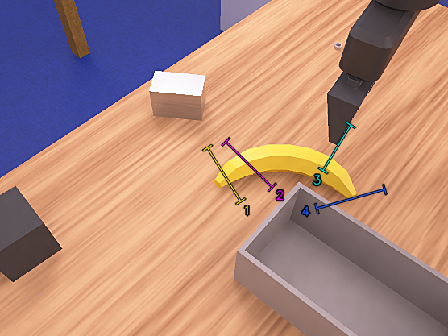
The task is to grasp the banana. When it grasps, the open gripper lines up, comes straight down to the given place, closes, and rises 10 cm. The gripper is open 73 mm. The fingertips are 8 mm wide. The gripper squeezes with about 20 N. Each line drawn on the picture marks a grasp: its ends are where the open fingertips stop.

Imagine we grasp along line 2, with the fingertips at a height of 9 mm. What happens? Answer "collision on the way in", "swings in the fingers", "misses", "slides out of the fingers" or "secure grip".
secure grip
